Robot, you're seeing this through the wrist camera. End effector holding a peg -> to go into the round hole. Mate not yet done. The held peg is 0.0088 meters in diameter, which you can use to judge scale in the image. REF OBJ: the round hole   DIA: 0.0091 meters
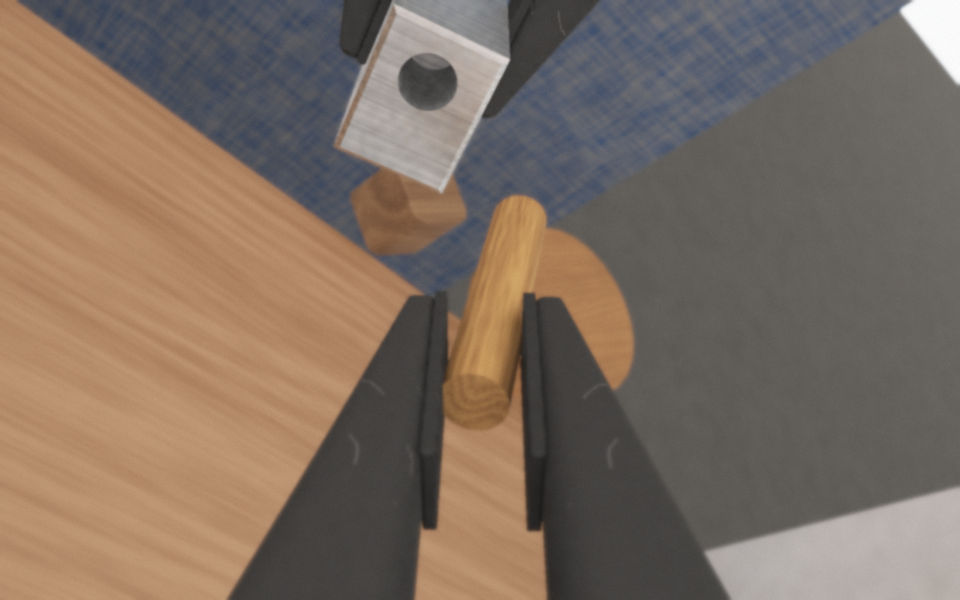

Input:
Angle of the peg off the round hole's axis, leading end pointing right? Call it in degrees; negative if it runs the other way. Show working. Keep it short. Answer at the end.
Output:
Leading end at [519, 219]
30 mm back along its center line: [494, 321]
If it were straight, that would be at [524, 323]
The difference has a component of 30.7 px left
At about 7.31 px/mm, that's 30.7 / 7.31 = 4.2 mm
Its tail end leans asin(4.2 / 30) = 8° that way, so its leading end points right
Final answer: 8
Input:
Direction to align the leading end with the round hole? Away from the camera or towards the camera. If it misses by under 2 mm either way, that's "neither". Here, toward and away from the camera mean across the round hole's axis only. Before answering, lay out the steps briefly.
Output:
Leading end at [519, 219], round hole at [427, 82]
Gap along the axis ≈ 0.8 mm
Pushed straight in, it lands at [519, 217]
Its miss has a component of 130.9 px away from the camera
Scale that way ≈ 5.87 px/mm
Offset = 130.9 / 5.87 = 22.3 mm
Final answer: towards
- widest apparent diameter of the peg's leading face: 53 px
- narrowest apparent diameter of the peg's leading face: 47 px
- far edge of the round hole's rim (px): [427, 110]
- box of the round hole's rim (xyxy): [397, 53, 457, 110]
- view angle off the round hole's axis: 20°
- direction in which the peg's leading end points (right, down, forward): [0.16, -0.54, 0.83]
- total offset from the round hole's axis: 27.0 mm
